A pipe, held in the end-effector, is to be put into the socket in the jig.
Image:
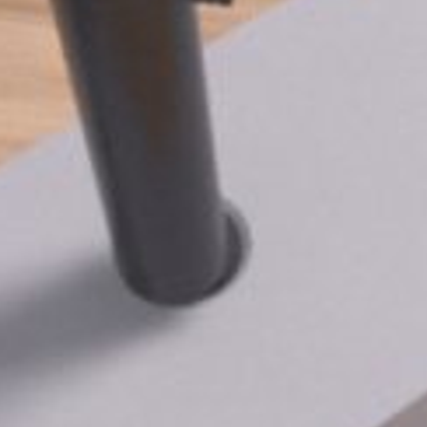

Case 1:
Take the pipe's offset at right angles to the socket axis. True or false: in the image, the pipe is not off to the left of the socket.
False
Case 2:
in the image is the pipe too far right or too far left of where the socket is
too far left
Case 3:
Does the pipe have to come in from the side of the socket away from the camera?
No
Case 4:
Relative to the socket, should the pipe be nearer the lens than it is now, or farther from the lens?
Farther
